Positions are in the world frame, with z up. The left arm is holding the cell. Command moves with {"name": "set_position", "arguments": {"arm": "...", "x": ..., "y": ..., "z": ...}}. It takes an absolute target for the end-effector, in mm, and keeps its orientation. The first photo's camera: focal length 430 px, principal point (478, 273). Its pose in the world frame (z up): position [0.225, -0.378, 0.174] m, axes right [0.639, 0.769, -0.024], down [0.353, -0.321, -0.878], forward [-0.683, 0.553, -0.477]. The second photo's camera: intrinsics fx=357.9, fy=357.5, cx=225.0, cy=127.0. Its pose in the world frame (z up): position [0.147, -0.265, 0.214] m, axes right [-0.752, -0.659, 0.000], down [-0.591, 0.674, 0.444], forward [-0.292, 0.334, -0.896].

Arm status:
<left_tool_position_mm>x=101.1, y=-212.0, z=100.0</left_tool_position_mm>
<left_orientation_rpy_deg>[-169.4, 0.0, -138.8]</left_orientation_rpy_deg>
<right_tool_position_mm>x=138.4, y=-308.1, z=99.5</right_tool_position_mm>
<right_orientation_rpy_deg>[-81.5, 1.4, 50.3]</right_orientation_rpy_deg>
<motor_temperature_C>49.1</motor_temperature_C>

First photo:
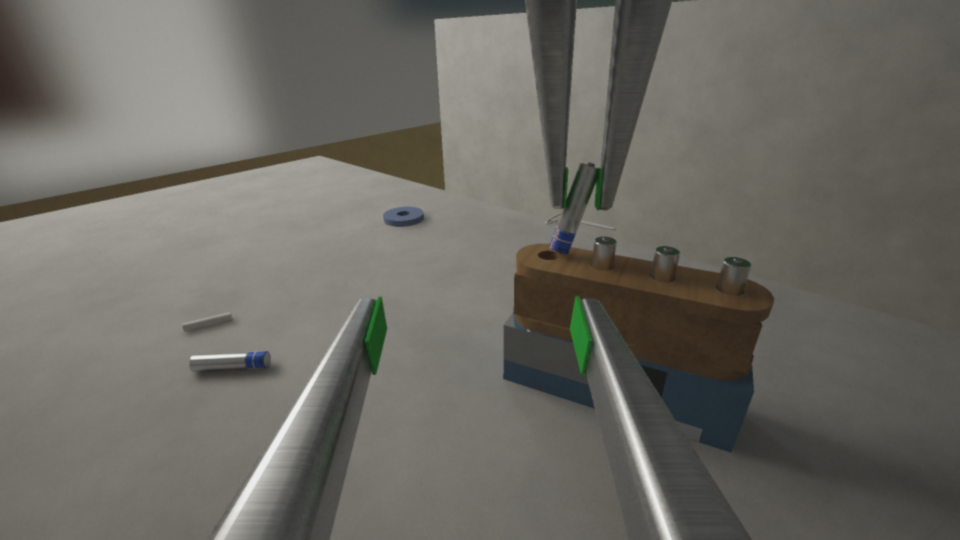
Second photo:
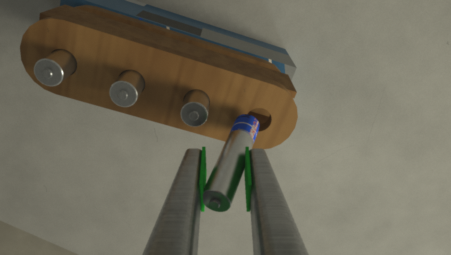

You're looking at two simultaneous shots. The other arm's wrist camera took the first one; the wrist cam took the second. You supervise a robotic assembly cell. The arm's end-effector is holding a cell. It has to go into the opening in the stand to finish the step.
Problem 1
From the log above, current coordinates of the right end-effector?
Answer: x=138.4, y=-308.1, z=99.5
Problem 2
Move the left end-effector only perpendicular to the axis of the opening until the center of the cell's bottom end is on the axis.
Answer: {"name": "set_position", "arguments": {"arm": "left", "x": 97.8, "y": -215.6, "z": 100.0}}
